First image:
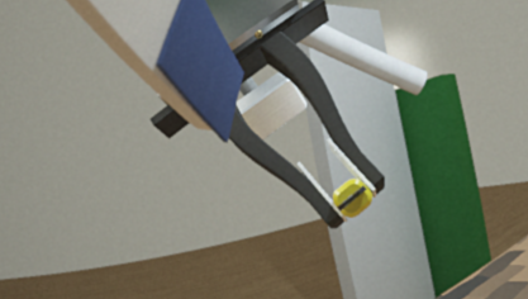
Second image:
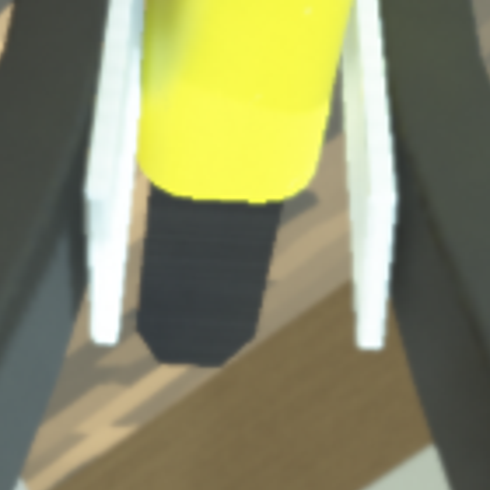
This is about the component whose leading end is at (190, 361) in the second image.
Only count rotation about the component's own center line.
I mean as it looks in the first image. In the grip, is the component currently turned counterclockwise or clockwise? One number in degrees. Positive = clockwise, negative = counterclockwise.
0.4

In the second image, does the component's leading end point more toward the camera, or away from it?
away
